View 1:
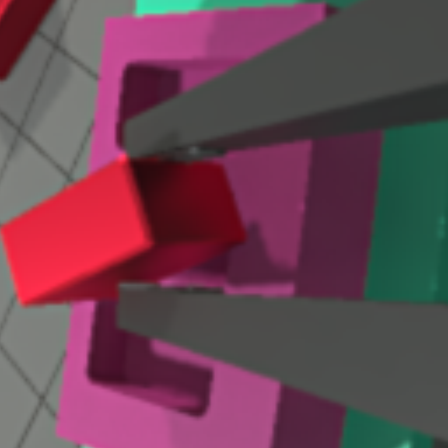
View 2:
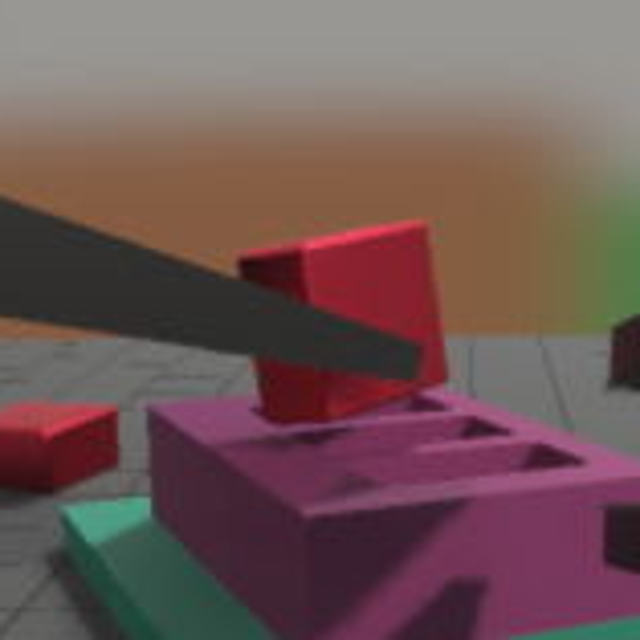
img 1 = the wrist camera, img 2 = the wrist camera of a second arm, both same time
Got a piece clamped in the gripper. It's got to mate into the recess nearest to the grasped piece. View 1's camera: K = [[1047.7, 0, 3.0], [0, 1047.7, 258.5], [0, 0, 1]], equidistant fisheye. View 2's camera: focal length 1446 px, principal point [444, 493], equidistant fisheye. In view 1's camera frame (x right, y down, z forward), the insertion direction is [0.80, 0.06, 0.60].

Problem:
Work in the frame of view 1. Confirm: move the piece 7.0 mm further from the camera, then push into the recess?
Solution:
No. Swing the piece's tail end 5° toward the top of the picture and 7° further from the camera, pivoting on its leading end. Turn it 27° clockwise, as seen from its tail end. Then make that move, and slide it straight in.

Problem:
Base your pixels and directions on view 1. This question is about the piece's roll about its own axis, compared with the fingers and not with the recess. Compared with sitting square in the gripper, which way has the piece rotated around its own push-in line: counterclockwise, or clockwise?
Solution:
It has rotated counterclockwise, by 21 degrees.

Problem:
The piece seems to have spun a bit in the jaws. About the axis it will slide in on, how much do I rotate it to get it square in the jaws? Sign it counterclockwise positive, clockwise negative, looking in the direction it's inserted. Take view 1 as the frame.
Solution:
-21°
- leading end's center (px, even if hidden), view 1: [172, 232]
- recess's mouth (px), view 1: [164, 230]
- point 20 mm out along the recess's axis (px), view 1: [75, 220]
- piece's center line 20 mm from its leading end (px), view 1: [89, 234]
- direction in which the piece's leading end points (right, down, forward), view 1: [0.73, -0.04, 0.68]
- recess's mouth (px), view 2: [403, 433]
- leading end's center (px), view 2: [359, 403]
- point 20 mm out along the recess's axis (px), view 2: [402, 299]
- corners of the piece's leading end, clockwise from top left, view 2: [267, 424], [385, 384], [447, 383], [329, 424]
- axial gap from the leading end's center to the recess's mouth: 5.1 mm
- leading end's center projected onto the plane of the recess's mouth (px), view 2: [360, 437]
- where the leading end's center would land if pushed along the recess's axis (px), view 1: [193, 234]
